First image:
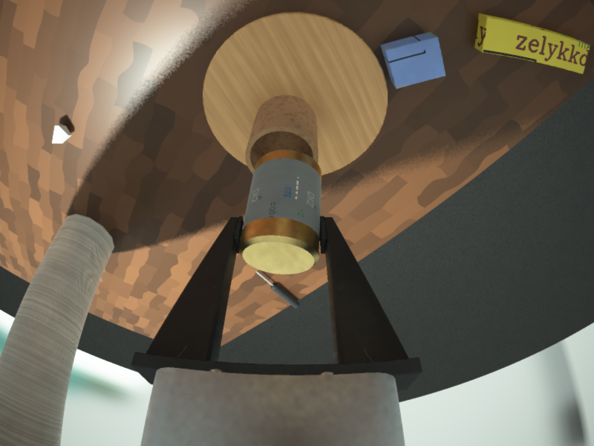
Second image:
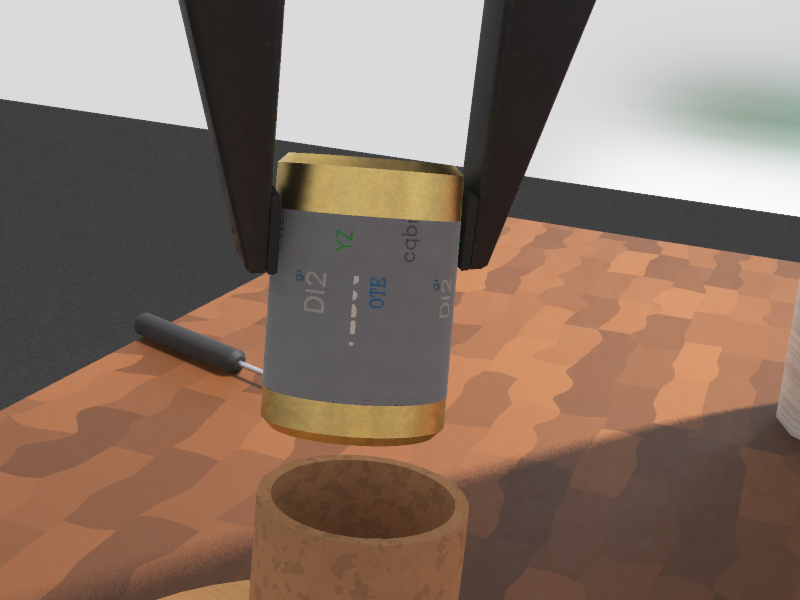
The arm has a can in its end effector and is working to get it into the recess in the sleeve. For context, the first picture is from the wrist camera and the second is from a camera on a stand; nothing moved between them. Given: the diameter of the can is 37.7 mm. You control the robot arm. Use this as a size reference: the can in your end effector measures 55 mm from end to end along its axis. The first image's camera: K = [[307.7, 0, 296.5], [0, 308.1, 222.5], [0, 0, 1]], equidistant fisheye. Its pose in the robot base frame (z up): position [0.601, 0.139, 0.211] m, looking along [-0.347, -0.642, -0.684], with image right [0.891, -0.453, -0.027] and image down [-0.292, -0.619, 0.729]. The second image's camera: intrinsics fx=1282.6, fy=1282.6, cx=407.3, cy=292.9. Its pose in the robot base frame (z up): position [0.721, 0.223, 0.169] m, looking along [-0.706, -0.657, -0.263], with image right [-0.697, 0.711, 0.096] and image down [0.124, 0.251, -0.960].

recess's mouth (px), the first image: (281, 158)
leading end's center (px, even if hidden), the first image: (288, 171)
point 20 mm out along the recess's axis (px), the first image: (279, 178)
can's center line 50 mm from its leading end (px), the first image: (279, 249)
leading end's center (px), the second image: (351, 428)
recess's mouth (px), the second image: (363, 496)
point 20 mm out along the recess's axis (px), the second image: (371, 408)
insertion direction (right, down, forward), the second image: [-0.10, 0.96, 0.26]
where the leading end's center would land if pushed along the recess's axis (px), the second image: (344, 503)
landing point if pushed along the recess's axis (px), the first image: (289, 154)
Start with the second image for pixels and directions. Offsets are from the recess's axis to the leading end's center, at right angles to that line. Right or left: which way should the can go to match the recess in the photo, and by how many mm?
Right, 3.7 mm
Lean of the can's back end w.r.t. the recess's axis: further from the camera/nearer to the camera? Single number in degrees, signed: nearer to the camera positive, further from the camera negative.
-10.5
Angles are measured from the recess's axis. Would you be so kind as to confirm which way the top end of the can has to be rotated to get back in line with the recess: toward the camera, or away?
Toward
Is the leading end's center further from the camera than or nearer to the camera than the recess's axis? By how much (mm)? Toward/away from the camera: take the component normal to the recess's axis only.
nearer, 4.5 mm
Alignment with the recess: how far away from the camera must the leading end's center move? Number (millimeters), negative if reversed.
4.5
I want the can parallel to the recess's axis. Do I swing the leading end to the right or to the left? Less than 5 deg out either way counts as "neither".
neither
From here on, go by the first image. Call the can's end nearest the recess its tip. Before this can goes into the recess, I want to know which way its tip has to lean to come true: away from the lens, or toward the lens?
Away from the lens
